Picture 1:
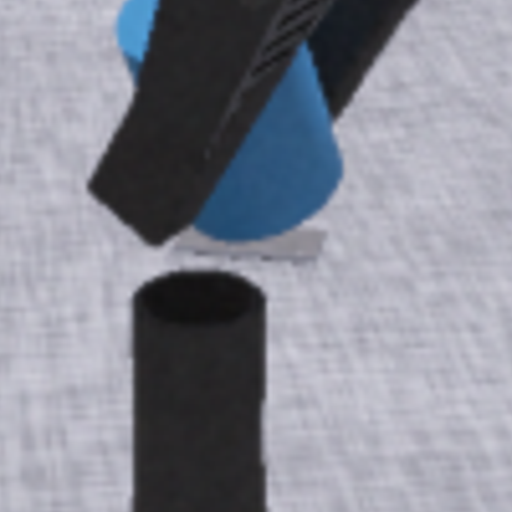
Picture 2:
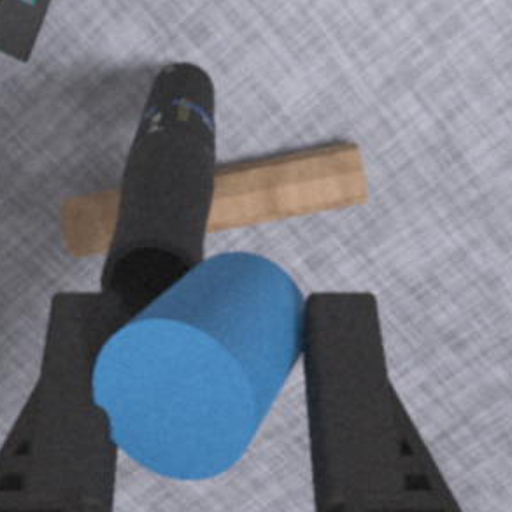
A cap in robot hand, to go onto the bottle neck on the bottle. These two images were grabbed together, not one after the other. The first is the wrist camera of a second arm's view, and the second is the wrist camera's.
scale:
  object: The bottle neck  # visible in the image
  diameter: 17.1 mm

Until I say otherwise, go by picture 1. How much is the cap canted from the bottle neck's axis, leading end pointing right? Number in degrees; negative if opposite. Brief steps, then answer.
Leading end at (263, 187)
10 mm back along its center line: (241, 125)
If it were straight, that would be at (264, 113)
The difference has a component of 22.7 px left
At about 8.07 px/mm, that's 22.7 / 8.07 = 2.8 mm
Its tail end leans asin(2.8 / 10) = 16° that way, so its leading end points right
Answer: 16

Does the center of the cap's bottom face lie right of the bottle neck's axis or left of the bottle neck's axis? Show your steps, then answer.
Leading end at (263, 187), bottle neck at (198, 298)
Gap along the axis ≈ 9.3 mm
Pushed straight on, it lands at (262, 252)
Its miss has a component of 63.4 px right
Scale that way ≈ 7.84 px/mm
Offset = 63.4 / 7.84 = 8.1 mm
Answer: right

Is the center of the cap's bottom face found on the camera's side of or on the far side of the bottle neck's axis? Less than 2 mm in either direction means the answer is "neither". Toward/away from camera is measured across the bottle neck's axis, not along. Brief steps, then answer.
Picture 1: leading end at (263, 187), bottle neck at (198, 298)
Picture 2: leading end at (243, 316), bottle neck at (151, 285)
Let g be the gap along the axis, d the offset away from picture 1's camera, and s the offset to the right in picture 1
s ≈ 8.1 mm
In picture 1 it looks 14.0 mm out along the axis: 0.88 g + 0.47 d - 0.01 s = 14.0
In picture 2 it looks 2.4 mm out along the axis: 0.47 g - 0.58 d + 0.66 s = 2.4
Solving: g = 9.3 mm, d = 12.6 mm
Answer: far side

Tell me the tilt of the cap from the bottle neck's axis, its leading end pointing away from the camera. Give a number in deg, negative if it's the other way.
14
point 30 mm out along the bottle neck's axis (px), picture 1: (197, 70)
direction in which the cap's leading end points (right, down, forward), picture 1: [0.33, 0.62, 0.71]
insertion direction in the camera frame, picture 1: [0.04, 0.80, 0.59]
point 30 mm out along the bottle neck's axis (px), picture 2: (133, 394)
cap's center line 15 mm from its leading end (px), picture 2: (209, 356)
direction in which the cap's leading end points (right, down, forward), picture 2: [0.34, -0.23, 0.91]
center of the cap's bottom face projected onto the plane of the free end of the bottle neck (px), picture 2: (241, 287)

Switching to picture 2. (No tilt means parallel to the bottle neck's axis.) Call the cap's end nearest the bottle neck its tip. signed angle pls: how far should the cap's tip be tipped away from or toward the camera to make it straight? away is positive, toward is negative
-6°

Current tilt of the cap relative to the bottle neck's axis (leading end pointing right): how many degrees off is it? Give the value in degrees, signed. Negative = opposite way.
20

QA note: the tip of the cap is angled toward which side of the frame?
Right
